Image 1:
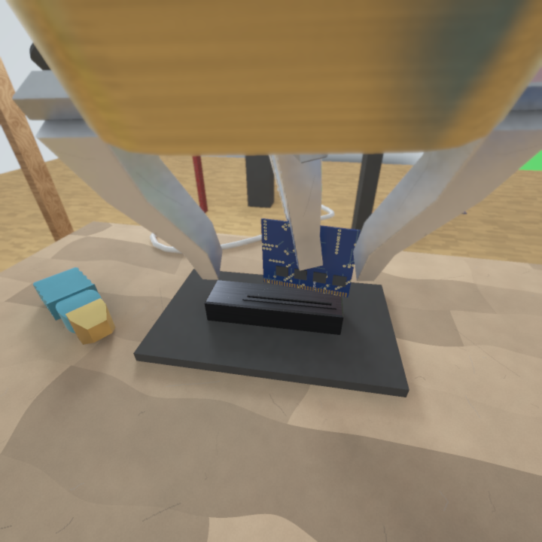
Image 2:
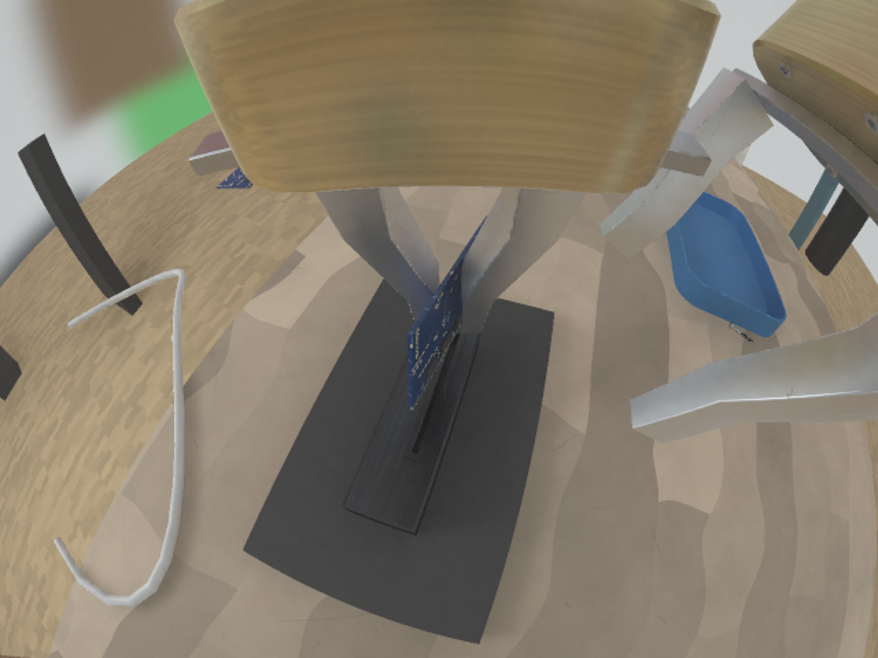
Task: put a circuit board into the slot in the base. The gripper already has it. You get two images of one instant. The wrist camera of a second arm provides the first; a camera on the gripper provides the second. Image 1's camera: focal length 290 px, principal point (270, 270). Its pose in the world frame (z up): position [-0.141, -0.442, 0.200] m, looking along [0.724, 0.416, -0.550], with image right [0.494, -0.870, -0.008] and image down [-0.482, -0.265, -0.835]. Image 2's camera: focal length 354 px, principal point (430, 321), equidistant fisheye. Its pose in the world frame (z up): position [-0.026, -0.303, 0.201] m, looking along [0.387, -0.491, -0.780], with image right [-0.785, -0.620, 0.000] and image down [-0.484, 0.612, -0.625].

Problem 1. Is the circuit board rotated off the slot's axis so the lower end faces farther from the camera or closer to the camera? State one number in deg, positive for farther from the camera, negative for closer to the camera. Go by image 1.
3
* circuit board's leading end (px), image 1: (304, 289)
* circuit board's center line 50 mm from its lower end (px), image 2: (455, 273)
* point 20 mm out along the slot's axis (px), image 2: (438, 364)
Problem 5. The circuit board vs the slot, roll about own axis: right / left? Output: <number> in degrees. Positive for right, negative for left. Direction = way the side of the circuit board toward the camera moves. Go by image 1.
-8
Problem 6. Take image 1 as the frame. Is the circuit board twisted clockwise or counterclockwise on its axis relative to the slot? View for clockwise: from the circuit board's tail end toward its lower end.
clockwise
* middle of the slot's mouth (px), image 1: (288, 300)
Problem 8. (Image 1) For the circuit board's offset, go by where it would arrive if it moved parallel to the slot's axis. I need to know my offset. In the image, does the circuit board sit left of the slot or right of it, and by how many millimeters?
Right of it, 11.5 mm
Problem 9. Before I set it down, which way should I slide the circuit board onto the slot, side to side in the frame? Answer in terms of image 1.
Left
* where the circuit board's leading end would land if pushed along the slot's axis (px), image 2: (443, 366)
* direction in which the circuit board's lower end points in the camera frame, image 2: [-0.05, 0.61, 0.79]
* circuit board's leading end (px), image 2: (443, 353)
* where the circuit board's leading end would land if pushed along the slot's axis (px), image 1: (303, 300)
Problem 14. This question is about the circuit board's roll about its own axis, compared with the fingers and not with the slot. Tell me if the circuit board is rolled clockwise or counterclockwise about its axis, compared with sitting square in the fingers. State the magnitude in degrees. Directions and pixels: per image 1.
clockwise, 24°
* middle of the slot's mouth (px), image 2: (437, 386)
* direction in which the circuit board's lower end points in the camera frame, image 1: [0.02, 0.81, 0.59]
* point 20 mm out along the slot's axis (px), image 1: (289, 279)
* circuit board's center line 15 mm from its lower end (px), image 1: (305, 273)
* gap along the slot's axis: 1.12 cm
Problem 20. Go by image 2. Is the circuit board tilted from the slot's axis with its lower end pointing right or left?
left
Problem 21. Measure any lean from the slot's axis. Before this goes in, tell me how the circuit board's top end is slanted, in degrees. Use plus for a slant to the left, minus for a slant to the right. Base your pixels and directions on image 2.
-3°
